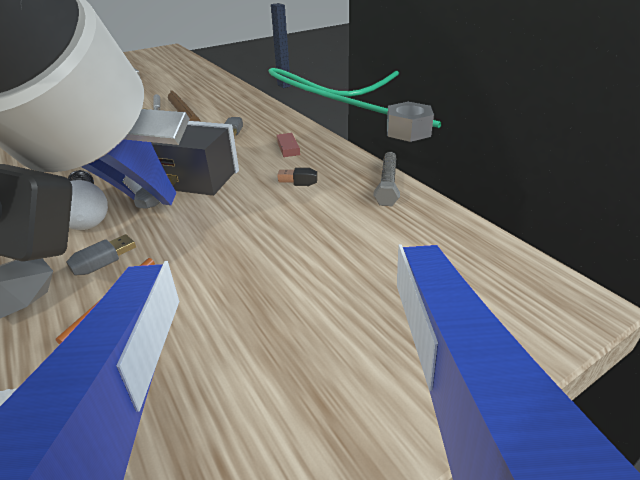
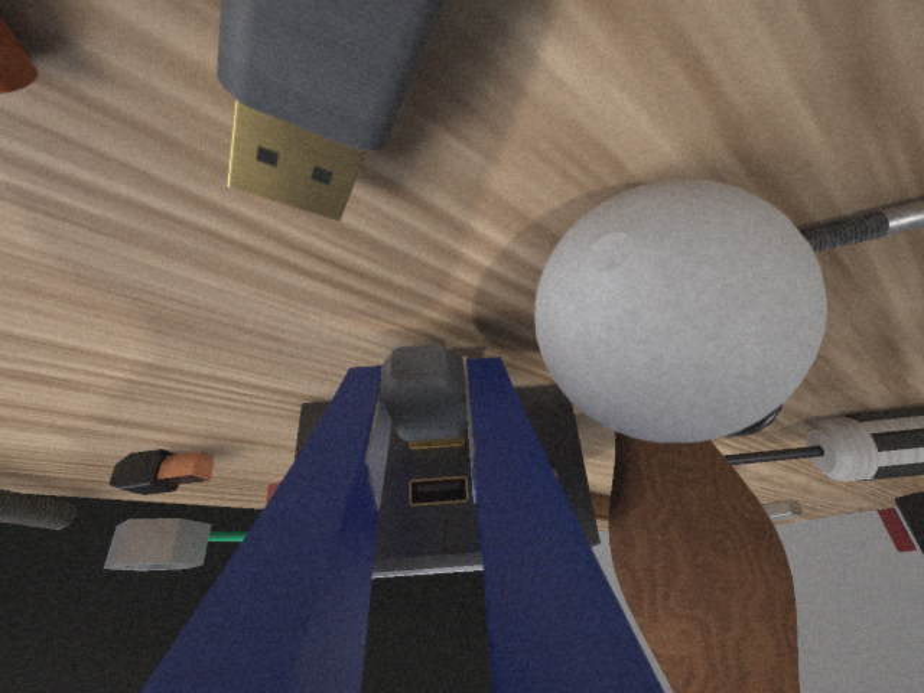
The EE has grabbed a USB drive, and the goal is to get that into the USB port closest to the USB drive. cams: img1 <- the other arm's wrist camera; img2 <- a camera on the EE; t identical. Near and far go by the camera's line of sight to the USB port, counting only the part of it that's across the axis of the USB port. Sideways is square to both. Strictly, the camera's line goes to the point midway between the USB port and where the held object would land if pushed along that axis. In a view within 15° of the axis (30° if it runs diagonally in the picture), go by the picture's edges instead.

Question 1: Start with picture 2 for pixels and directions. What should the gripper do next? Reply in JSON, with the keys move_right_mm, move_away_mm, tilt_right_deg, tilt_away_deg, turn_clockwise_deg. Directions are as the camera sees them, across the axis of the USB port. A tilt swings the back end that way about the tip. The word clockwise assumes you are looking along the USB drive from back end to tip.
{"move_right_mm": 0.0, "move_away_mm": 0.0, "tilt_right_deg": 0, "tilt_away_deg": 0, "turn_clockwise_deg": 0}
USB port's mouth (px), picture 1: (170, 177)
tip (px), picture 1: (169, 177)
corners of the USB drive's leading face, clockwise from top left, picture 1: (161, 174), (176, 176), (177, 181), (163, 179)
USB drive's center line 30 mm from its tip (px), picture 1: (146, 198)
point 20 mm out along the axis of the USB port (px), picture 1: (154, 191)
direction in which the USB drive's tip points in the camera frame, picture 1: [0.27, -0.58, 0.77]
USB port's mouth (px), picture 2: (436, 435)
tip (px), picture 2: (436, 435)
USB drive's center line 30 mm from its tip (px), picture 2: (423, 380)
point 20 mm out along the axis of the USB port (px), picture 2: (428, 402)
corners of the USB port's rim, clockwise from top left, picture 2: (410, 427), (461, 424), (462, 443), (410, 447)
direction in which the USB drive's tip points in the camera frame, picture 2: [0.03, 0.50, 0.86]
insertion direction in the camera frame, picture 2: [0.03, 0.50, 0.86]
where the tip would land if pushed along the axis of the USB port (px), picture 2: (436, 435)
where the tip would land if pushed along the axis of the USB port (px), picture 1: (170, 177)

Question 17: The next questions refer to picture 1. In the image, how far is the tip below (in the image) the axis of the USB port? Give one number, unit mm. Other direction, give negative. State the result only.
0
